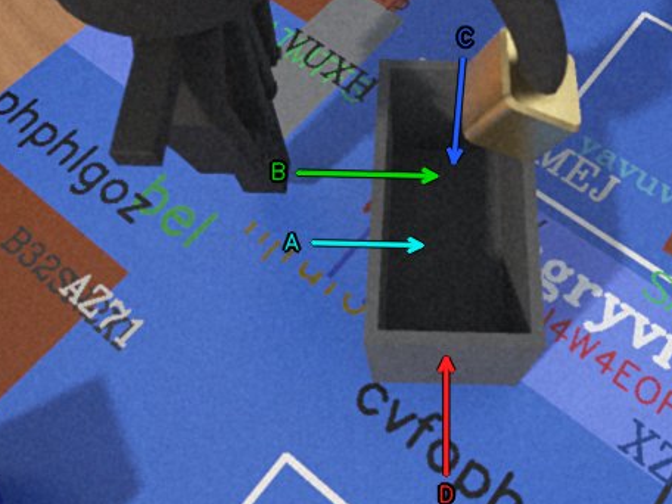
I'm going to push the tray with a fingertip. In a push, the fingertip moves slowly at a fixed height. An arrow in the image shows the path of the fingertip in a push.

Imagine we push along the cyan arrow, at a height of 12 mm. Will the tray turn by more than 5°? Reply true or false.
false
